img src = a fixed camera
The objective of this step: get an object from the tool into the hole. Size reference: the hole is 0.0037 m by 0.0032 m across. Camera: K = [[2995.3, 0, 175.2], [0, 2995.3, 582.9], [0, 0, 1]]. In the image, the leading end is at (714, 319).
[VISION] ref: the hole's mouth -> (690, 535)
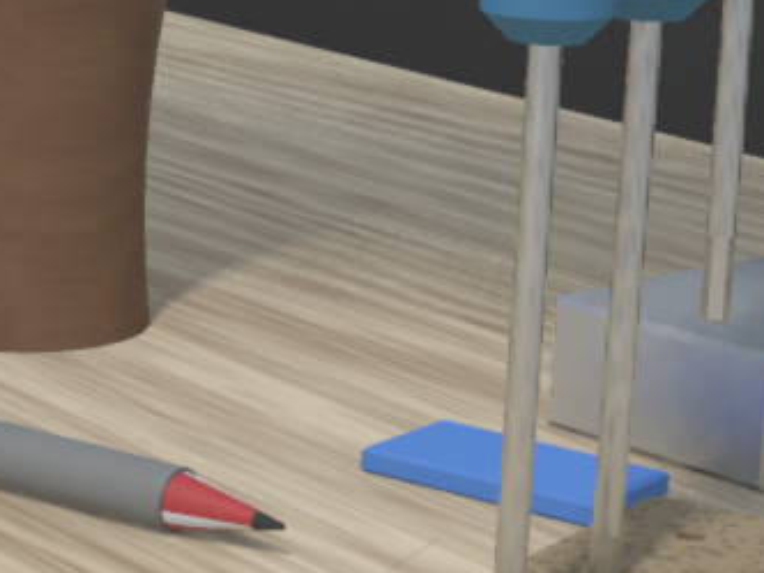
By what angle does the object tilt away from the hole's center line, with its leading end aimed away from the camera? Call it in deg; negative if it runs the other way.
+0.3
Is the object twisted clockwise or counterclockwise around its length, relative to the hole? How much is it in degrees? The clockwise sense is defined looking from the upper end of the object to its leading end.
Unclear from this view: probably between 32.0 deg clockwise and 4.0 deg counterclockwise. I'd look again from closer, or from another side.
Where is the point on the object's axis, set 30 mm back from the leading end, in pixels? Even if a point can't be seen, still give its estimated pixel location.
(734, 60)
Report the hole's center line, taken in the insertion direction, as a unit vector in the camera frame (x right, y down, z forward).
[-0.03, 0.94, 0.33]
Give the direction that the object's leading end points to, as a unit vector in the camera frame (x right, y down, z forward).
[-0.02, 0.94, 0.33]
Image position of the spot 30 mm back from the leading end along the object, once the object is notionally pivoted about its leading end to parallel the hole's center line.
(737, 60)
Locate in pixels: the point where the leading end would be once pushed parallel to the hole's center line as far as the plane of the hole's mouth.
(694, 536)
